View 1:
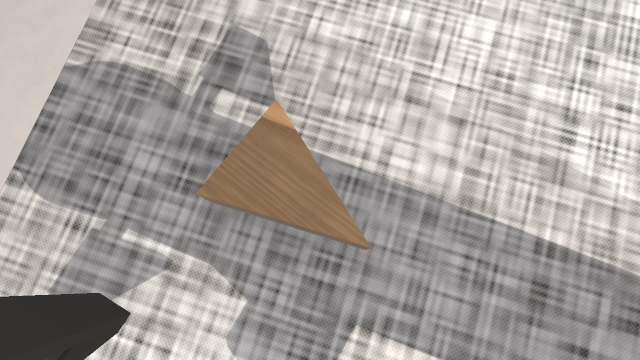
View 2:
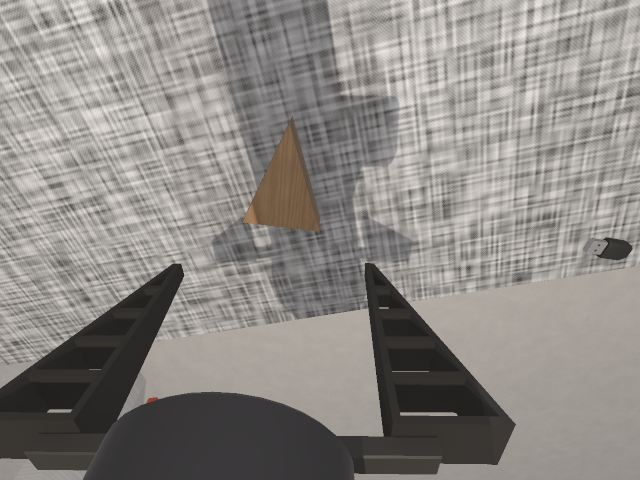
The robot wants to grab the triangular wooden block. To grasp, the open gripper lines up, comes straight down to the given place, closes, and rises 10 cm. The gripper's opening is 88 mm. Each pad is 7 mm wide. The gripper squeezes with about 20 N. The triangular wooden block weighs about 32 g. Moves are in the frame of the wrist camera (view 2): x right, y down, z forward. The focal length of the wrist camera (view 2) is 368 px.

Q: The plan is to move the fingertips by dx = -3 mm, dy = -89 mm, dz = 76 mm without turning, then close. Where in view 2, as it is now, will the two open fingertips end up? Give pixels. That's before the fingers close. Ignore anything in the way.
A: [219, 132] and [347, 131]

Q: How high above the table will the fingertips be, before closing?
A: 9 mm

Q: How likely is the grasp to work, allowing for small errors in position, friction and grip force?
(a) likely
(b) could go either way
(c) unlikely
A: a

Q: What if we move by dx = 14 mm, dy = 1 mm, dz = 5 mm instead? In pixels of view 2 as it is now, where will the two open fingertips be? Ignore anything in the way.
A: [214, 271] and [392, 271]

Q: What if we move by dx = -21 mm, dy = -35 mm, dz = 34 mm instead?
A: [168, 204] and [321, 203]
